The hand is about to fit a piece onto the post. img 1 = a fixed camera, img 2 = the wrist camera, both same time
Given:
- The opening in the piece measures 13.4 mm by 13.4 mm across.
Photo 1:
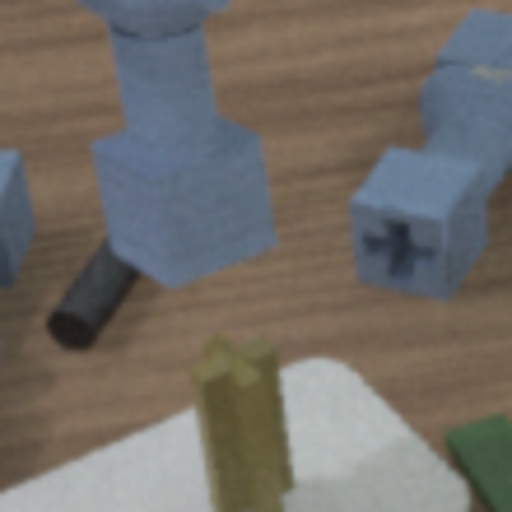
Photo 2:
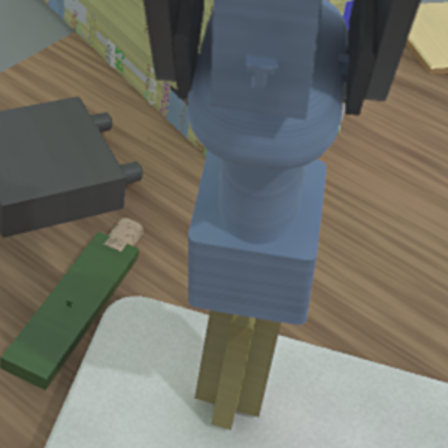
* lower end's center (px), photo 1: [194, 248]
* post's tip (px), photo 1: [231, 350]
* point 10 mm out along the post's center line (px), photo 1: [223, 296]
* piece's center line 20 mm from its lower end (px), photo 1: [171, 120]
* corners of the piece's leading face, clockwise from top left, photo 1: [108, 251], [215, 209], [281, 245], [171, 290]
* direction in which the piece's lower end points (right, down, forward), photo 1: [0.11, 0.89, 0.44]
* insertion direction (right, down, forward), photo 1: [0.06, 0.80, 0.60]
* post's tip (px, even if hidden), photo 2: [250, 292]
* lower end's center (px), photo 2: [254, 266]
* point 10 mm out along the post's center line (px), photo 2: [259, 250]
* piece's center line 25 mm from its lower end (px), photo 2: [262, 163]
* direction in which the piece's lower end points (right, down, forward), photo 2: [0.00, 0.74, 0.67]
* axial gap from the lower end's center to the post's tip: 13.9 mm
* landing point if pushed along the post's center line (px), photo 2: [241, 326]
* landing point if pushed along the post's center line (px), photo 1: [206, 324]

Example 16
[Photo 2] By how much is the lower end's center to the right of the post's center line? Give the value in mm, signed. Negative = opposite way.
-0.3

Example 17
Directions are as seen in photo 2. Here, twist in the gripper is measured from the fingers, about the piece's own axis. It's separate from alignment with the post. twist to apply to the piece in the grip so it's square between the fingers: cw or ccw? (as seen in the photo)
ccw

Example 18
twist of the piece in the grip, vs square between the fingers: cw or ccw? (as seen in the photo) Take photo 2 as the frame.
cw

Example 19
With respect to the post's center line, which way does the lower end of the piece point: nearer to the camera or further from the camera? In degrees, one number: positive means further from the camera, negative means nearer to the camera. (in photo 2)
10

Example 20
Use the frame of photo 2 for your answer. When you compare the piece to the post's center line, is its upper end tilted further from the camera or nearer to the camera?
nearer

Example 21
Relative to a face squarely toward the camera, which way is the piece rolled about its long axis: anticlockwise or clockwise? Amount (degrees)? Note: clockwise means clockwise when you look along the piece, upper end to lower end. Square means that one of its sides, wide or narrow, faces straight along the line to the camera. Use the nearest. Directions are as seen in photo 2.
clockwise, 4°

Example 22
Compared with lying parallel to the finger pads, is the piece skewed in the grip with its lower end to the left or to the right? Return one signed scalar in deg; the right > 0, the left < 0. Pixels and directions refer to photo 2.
0

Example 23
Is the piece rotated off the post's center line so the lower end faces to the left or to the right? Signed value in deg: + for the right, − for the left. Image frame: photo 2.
4

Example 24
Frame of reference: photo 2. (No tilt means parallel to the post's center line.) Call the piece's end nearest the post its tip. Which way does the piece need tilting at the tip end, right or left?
Left

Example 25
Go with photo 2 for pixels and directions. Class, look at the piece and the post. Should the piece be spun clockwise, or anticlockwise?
clockwise

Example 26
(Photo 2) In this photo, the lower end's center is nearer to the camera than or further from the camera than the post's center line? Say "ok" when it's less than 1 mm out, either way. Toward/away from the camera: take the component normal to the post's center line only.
nearer

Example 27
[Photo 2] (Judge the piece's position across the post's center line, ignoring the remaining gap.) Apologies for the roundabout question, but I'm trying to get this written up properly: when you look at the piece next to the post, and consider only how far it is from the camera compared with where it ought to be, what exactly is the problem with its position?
It's too close to the camera

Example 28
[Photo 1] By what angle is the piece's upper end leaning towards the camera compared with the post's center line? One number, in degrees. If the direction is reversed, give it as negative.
-11

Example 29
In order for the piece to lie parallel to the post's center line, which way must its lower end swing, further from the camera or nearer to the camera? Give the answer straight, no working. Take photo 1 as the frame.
further
